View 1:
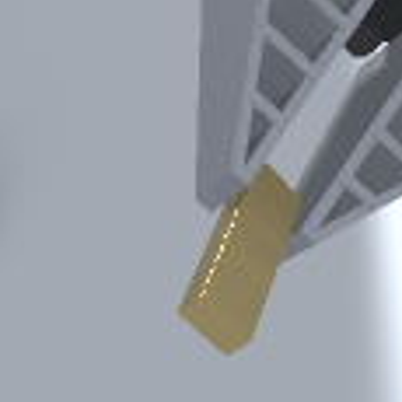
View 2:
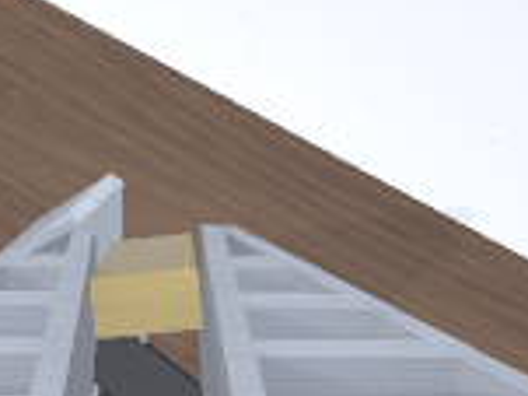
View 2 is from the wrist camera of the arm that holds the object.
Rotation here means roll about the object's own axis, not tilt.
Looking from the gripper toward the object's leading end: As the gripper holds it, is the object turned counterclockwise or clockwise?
Counterclockwise

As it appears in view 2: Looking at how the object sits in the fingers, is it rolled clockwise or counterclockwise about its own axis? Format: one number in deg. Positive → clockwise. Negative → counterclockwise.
-6

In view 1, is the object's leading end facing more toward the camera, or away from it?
Toward
